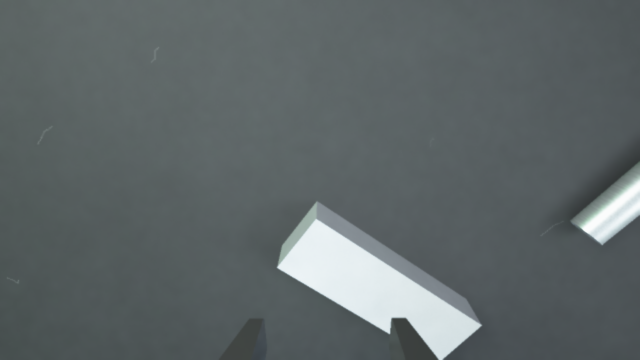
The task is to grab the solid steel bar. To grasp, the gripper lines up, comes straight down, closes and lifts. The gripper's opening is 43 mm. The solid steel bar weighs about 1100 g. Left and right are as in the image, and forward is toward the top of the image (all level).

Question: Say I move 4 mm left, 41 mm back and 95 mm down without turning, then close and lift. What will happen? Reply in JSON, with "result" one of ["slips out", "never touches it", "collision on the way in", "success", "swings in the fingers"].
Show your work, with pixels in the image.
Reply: Open fingertips: [286, 266] and [351, 266]
Their height above the table: 14 mm
Way in: a finger hits the solid steel bar at [358, 268].
Answer: {"result": "collision on the way in"}

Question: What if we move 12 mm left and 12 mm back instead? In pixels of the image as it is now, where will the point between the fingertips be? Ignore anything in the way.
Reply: [295, 358]

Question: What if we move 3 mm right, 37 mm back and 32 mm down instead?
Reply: [332, 339]

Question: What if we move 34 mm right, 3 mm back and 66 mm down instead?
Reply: [389, 240]

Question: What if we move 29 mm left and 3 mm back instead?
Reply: [245, 337]

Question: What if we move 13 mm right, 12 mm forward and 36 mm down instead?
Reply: [356, 246]

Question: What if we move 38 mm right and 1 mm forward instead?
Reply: [437, 330]
